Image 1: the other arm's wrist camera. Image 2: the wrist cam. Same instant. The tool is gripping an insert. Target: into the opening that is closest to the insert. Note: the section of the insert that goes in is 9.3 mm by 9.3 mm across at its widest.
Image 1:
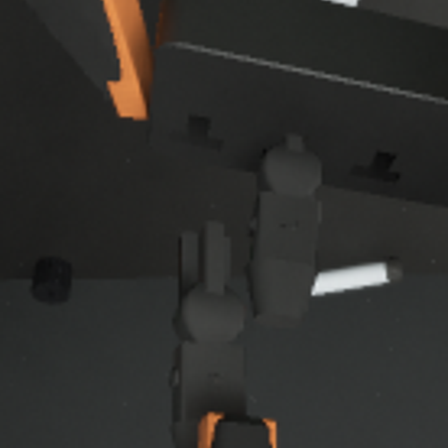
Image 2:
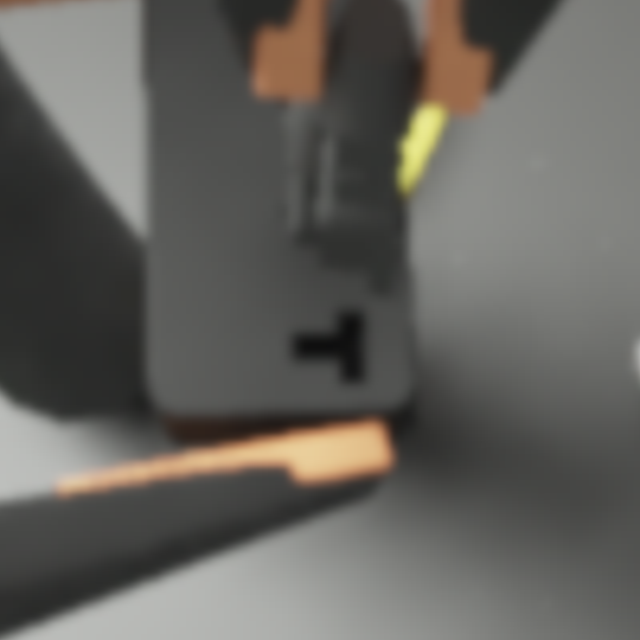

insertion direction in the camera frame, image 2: [-0.10, 0.20, 0.98]
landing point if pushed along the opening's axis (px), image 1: (218, 144)
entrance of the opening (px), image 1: (197, 131)
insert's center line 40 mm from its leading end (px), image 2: (372, 70)
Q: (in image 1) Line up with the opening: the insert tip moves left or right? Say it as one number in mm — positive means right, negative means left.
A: -4.2
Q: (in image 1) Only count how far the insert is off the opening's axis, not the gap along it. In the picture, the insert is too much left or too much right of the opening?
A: Too much right
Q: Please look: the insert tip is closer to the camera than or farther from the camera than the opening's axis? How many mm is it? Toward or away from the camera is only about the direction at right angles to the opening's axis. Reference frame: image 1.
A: farther, 3.3 mm
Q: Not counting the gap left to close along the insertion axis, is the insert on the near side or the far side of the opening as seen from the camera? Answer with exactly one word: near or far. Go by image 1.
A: far
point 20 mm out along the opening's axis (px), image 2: (333, 291)
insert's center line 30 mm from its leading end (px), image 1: (209, 384)
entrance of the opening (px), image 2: (329, 346)
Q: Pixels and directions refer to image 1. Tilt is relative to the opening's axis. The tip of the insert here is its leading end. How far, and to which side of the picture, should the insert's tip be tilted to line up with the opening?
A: 6° to the right
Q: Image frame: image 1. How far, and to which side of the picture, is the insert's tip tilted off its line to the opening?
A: 6° to the left
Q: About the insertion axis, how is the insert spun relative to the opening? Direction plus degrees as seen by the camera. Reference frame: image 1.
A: CW 8°
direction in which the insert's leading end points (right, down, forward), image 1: [-0.06, -0.95, 0.29]
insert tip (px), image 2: (357, 261)
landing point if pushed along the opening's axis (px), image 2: (351, 315)
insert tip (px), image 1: (208, 231)
